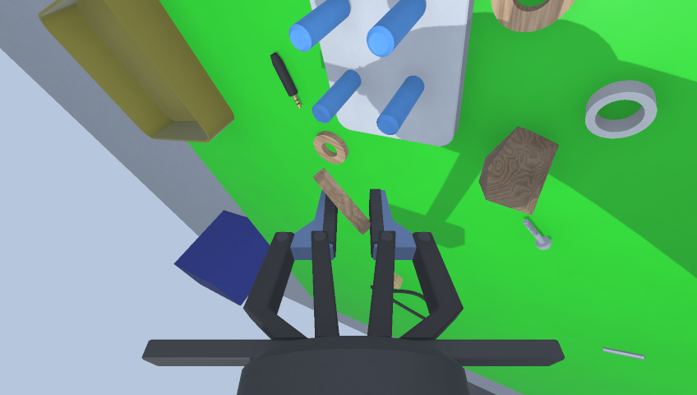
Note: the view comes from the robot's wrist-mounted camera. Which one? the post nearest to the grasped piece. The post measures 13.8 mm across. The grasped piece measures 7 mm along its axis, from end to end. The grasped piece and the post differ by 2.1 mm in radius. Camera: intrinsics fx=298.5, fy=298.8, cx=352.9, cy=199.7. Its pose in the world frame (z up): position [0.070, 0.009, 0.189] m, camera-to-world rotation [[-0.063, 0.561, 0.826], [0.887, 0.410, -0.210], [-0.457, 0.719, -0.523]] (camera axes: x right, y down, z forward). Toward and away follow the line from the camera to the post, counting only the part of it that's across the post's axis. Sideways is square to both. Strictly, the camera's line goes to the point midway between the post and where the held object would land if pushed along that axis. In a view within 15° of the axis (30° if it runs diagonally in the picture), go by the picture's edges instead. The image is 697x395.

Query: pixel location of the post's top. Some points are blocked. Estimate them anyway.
(386, 127)
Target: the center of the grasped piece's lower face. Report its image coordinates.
(348, 196)
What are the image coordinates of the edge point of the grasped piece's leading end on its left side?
(323, 167)
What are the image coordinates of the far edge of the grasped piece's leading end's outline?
(352, 200)
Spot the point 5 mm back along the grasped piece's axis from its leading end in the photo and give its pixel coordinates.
(340, 203)
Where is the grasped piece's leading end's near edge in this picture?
(344, 191)
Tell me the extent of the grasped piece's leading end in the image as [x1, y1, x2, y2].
[323, 167, 373, 225]
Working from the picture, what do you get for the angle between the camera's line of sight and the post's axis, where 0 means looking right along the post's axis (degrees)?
44 degrees
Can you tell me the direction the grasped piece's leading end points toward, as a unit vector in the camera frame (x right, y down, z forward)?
[0.76, -0.65, 0.01]
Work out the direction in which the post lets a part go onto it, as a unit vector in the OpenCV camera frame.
[0.46, -0.72, 0.52]
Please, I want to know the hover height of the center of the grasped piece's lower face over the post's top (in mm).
51.2 mm
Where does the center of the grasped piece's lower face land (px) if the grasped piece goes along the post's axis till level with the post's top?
(390, 132)
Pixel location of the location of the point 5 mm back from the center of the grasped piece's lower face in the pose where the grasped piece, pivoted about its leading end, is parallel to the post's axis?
(343, 204)
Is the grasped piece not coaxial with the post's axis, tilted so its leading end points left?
No
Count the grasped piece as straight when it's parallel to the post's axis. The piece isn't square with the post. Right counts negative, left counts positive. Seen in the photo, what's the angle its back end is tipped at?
16°
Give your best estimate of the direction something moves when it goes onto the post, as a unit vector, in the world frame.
[0.00, 0.00, -1.00]
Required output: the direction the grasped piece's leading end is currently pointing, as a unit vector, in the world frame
[-0.41, 0.40, -0.82]
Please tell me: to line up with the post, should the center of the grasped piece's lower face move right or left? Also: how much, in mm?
Left, 3.7 mm
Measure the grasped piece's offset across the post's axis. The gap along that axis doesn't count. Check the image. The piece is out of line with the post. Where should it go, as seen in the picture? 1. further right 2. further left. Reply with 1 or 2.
2
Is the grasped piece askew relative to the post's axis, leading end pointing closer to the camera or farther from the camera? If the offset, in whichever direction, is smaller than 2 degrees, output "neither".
Closer
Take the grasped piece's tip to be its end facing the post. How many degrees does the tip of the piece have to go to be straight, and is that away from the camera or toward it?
32°, away from the camera
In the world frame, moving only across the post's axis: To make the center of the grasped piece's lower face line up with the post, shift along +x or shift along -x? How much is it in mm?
-x, 2.9 mm
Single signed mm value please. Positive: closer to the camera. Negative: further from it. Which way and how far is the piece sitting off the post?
-1.9
